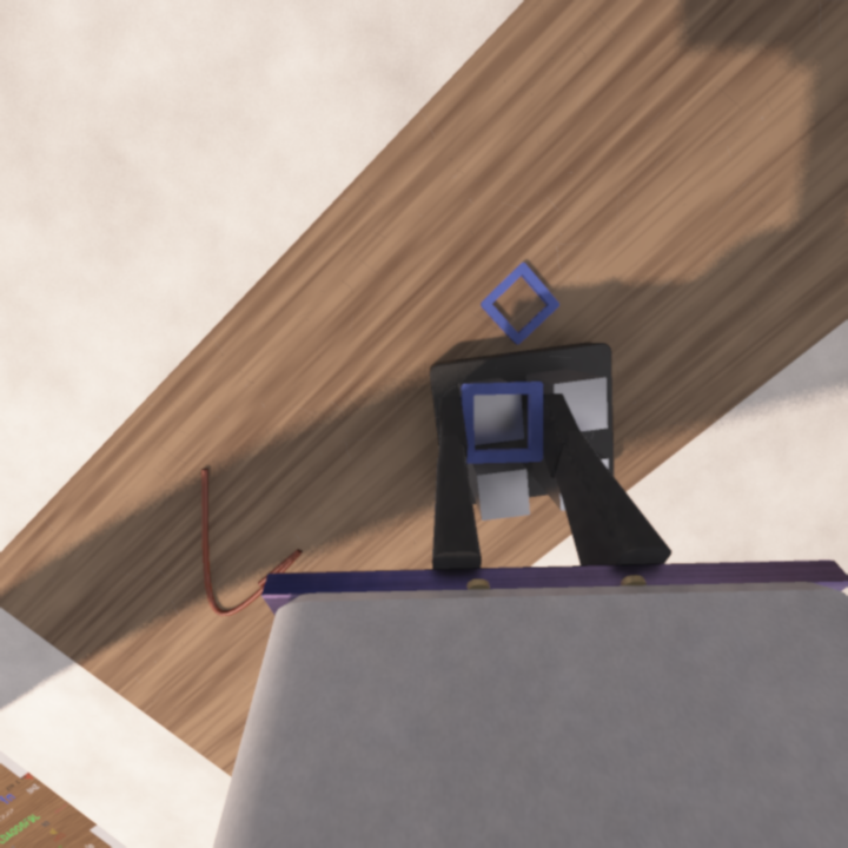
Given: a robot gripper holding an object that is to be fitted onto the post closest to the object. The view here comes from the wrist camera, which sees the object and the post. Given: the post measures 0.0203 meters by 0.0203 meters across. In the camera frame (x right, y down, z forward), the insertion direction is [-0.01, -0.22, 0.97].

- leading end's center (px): [500, 421]
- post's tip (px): [496, 417]
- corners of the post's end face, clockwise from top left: [468, 395], [520, 388], [524, 438], [473, 445]
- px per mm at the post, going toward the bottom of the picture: 2.5
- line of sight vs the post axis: 16°
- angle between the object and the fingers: 35°
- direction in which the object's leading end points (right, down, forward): [0.01, -0.11, 0.99]
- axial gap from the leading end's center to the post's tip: 8.1 mm
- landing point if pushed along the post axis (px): [496, 417]
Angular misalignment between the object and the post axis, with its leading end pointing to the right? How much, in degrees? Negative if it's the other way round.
1
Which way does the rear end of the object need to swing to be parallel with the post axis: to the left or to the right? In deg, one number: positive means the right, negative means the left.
1
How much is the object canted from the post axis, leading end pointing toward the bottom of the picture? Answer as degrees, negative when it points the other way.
6
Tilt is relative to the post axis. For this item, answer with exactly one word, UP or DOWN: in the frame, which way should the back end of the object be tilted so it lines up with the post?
DOWN
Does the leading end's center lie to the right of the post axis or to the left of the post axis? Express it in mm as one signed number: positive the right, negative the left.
-0.2
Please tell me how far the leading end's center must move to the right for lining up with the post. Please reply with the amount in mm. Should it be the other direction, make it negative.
0.2
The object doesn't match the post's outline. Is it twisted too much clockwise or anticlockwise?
clockwise
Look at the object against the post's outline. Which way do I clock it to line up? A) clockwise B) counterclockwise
B
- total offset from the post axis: 0.2 mm
